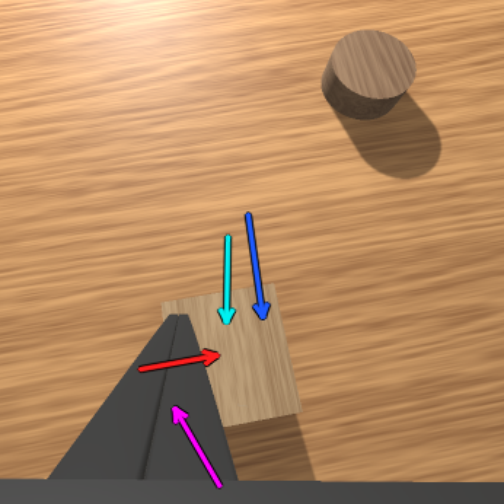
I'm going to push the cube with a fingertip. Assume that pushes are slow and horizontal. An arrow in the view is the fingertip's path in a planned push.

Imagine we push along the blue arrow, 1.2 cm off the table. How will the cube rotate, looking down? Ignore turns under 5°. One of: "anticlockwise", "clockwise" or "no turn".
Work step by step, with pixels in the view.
The push goes from (248, 214) to (262, 316).
In the view, it goes mostly down.
The center of mass is at (225, 352).
The push's line passes right of the center of mass.
Pushing down, right of the center of mass, turns it clockwise.
Answer: clockwise
